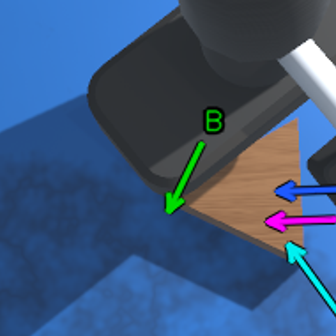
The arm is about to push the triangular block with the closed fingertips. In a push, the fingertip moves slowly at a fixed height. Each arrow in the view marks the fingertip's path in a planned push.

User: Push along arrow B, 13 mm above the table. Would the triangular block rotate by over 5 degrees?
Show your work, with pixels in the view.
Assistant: The push goes from (201, 144) to (169, 210).
In the view, it goes mostly down.
The center of mass is at (254, 194).
The push's line passes left of the center of mass.
Pushing down, left of the center of mass, turns it counterclockwise.
Answer: Yes
